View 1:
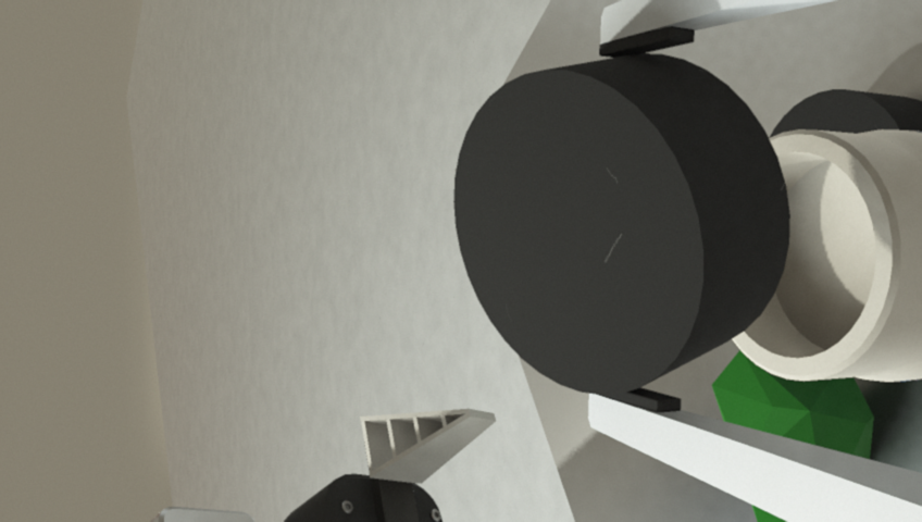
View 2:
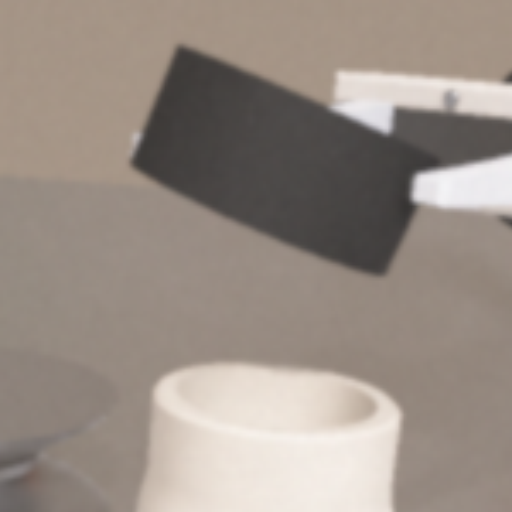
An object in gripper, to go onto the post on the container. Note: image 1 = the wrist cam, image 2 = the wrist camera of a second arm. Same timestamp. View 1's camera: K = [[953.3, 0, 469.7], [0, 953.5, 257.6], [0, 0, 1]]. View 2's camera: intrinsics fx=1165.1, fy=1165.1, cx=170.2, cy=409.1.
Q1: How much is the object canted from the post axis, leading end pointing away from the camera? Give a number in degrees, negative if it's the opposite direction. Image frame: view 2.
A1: -4

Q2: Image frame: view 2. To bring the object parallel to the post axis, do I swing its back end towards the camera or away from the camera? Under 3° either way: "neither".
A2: towards

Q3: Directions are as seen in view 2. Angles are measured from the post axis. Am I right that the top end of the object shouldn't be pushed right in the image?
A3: Yes

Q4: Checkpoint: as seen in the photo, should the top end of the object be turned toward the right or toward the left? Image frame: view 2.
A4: left

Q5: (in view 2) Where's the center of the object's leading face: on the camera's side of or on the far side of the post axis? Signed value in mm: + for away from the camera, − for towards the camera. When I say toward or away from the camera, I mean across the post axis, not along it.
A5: 5.0

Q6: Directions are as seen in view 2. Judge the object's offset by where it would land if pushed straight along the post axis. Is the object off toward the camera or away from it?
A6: away
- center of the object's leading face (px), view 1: [653, 206]
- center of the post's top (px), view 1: [789, 255]
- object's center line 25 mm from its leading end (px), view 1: [563, 236]
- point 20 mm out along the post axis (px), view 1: [715, 254]
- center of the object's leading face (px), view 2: [257, 218]
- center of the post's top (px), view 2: [276, 395]
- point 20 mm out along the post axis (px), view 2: [286, 303]
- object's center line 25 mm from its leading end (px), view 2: [308, 103]
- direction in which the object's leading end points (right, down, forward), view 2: [-0.39, 0.89, 0.25]
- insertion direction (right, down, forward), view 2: [-0.07, 0.95, 0.30]
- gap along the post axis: 36.0 mm
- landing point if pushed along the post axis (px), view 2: [241, 385]
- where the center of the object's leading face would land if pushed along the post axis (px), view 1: [791, 211]

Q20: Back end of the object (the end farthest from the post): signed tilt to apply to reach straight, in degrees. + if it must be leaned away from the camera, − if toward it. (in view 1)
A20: 13°

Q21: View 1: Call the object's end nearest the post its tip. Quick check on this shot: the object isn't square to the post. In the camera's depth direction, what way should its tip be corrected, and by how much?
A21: Toward the camera, 13°
